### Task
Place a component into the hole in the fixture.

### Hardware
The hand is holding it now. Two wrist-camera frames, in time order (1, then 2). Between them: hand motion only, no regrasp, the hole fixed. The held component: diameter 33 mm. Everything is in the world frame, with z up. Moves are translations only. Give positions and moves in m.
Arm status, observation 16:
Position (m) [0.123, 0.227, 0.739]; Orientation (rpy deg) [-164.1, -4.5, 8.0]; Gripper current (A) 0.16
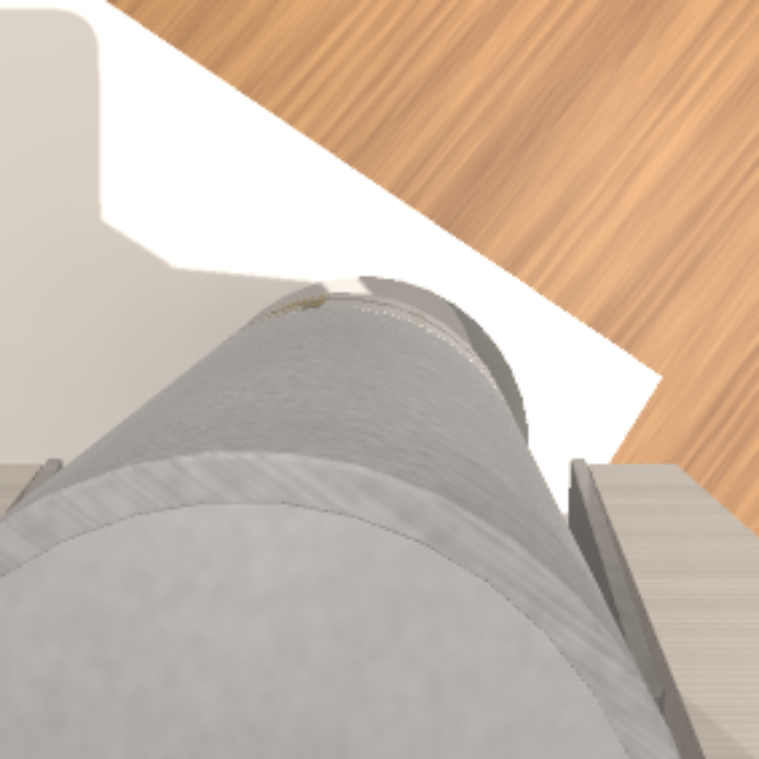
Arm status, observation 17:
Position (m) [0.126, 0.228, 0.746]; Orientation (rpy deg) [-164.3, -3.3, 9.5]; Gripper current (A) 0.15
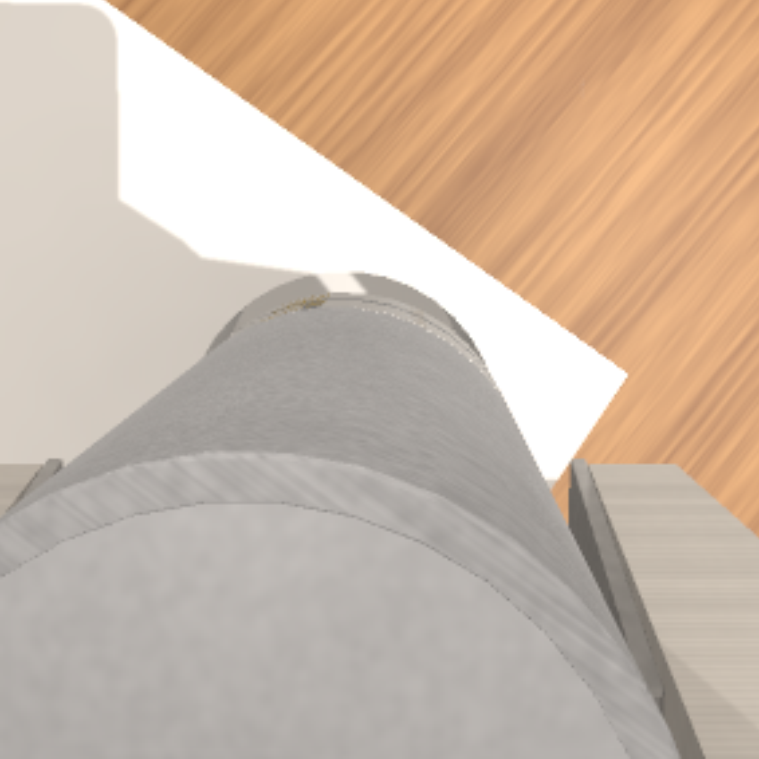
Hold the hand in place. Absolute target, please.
[0.126, 0.228, 0.746]
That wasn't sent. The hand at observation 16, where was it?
[0.123, 0.227, 0.739]
